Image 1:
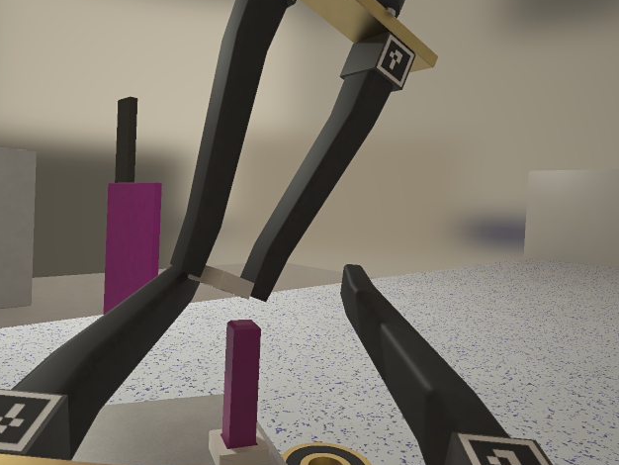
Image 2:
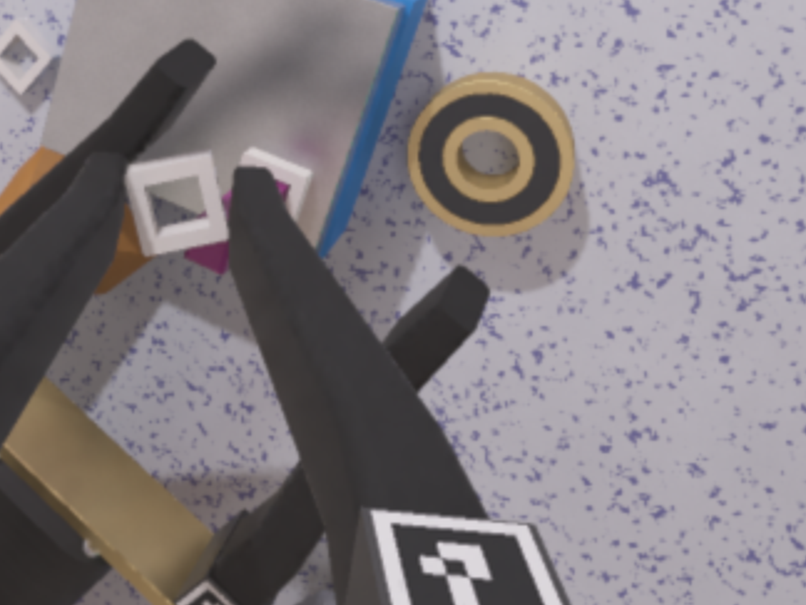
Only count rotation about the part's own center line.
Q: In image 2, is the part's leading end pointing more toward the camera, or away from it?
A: Away

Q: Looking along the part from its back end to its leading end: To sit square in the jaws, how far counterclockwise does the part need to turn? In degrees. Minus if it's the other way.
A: -18

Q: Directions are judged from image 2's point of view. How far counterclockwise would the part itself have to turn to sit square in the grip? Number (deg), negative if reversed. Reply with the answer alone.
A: -18

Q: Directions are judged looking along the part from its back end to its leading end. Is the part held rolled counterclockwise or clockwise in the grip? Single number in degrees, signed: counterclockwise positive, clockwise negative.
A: +18

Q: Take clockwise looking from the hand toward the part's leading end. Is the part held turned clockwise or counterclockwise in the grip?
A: Counterclockwise
